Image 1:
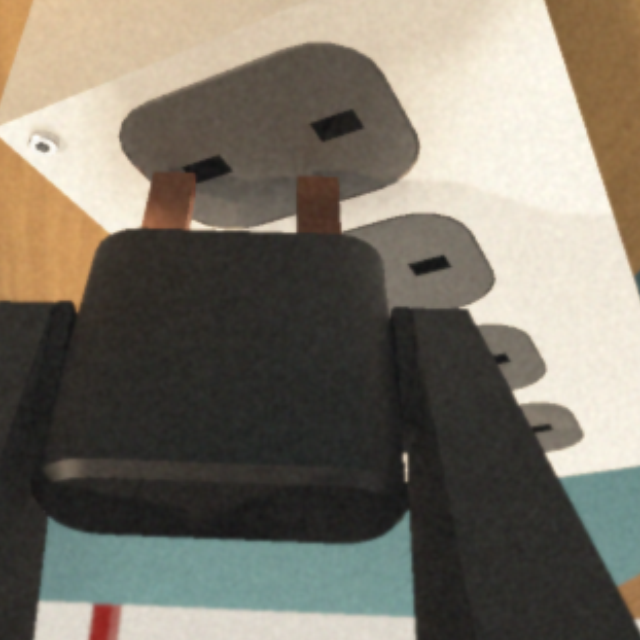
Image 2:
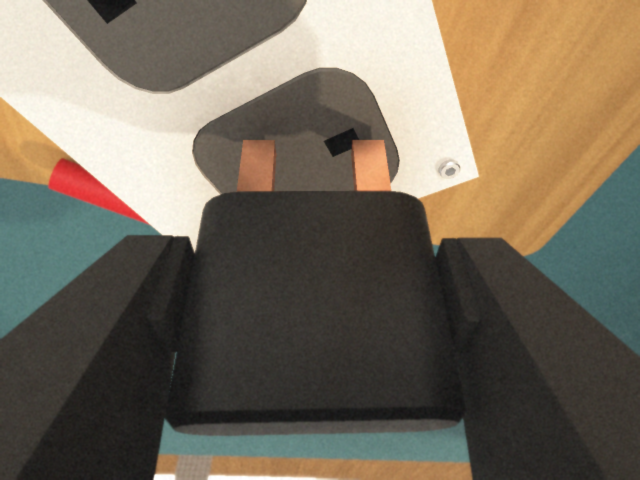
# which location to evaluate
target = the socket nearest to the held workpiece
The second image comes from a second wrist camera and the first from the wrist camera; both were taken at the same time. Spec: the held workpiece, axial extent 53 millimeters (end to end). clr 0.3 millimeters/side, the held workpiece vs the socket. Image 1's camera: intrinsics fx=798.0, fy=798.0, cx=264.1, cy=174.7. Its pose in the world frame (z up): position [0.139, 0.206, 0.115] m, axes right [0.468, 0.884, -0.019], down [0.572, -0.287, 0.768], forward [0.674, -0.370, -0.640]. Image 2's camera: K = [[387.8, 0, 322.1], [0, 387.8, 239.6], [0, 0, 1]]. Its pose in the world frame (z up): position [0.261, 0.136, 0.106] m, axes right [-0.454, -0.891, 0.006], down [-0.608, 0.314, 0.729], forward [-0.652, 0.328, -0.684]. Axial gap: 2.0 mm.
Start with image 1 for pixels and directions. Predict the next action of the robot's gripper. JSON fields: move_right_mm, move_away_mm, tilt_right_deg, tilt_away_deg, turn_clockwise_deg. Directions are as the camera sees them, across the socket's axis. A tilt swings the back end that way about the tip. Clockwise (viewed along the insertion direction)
{"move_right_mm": 3.5, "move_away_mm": -5.8, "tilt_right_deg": 1, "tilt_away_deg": 10, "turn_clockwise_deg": -28}
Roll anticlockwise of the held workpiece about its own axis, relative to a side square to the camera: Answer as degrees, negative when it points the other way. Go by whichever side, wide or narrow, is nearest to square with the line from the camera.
4
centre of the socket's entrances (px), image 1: [270, 148]
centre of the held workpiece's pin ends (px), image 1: [246, 182]
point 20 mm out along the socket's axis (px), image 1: [267, 259]
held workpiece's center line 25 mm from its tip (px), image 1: [235, 305]
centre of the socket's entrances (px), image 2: [297, 162]
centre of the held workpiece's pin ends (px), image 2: [313, 145]
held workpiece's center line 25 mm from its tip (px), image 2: [315, 248]
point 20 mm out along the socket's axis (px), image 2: [293, 226]
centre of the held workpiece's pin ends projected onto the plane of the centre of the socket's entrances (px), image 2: [313, 140]
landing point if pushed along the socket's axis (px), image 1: [246, 172]
